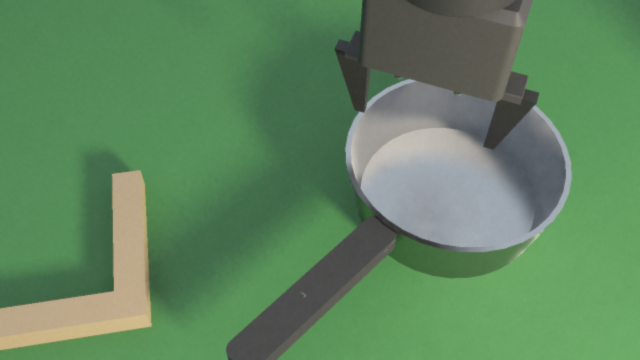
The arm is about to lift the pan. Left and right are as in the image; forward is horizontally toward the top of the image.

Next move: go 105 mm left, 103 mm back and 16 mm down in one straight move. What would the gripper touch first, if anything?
Nothing
